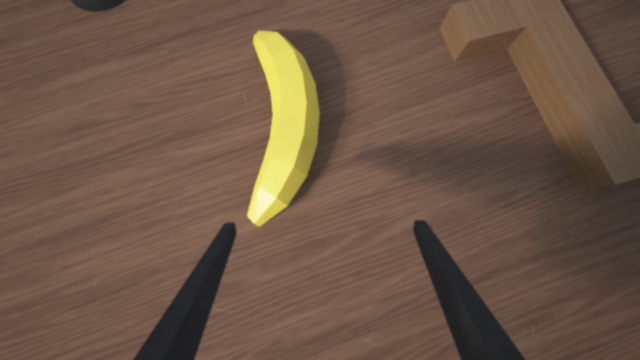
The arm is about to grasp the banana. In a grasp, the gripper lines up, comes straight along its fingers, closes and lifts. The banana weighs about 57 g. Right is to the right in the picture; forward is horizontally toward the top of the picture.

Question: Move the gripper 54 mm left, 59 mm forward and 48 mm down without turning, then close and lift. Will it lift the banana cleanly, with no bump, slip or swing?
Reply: No
